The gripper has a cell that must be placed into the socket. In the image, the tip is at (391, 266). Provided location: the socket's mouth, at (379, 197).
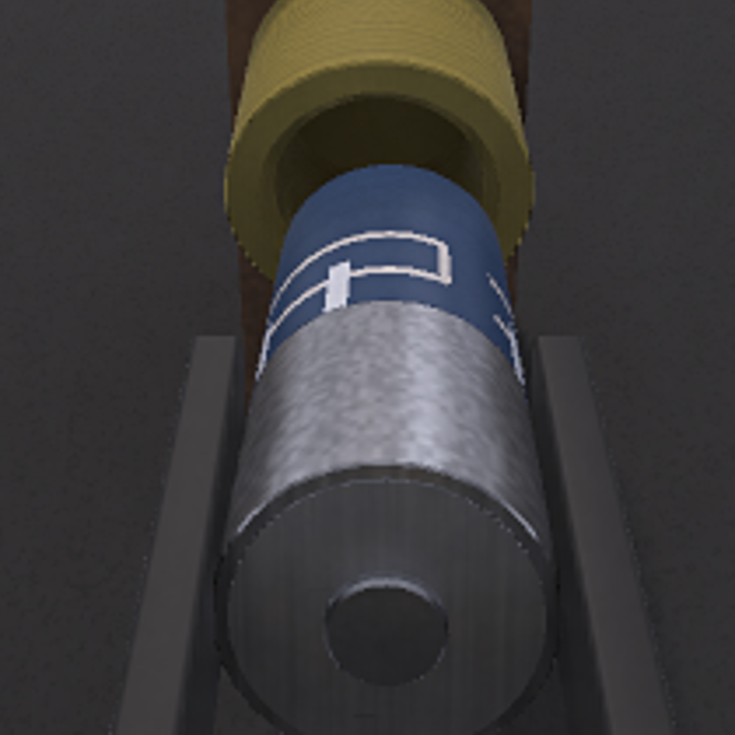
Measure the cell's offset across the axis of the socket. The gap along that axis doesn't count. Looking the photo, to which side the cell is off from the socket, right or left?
Right
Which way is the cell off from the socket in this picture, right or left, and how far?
Right, 1.4 mm
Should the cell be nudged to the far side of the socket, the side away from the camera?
No
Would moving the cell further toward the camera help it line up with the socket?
Yes
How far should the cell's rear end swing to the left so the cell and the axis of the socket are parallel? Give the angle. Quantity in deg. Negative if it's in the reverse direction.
-1.1
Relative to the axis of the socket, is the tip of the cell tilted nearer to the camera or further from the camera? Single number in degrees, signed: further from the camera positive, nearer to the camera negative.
10.3
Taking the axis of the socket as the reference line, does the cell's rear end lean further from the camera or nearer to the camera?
nearer
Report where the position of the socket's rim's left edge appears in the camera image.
(273, 198)
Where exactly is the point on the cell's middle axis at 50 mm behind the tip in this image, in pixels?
(386, 621)
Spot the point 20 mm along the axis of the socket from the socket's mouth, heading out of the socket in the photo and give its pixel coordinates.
(379, 311)
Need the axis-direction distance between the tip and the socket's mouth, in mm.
10.4 mm
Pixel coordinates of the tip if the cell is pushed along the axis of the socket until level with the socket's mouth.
(390, 211)
